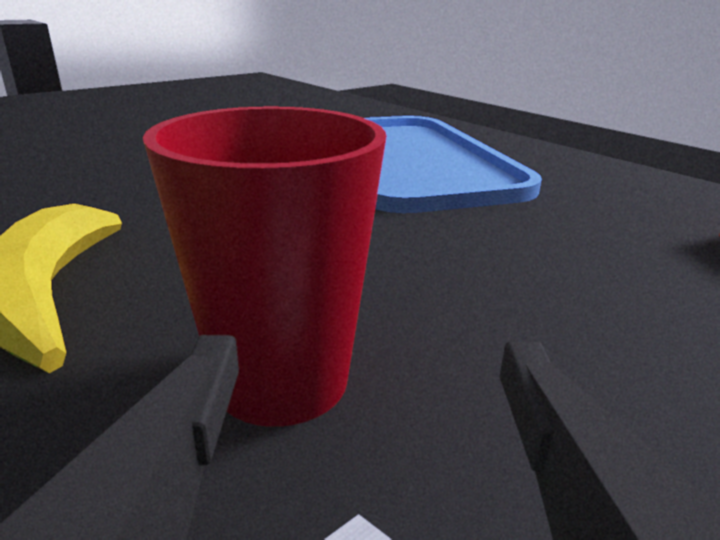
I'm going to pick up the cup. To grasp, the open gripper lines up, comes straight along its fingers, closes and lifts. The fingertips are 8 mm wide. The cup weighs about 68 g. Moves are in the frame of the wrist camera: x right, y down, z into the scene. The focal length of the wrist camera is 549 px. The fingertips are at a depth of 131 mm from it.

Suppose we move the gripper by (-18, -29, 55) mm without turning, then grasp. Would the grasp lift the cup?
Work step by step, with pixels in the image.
Open fingertips: (220, 242) and (406, 247)
Their height above the table: 64 mm
Way in: a finger hits the cup at (200, 259).
Answer: No.

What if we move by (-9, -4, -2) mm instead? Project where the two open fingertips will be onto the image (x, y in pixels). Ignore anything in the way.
(195, 339) and (464, 345)
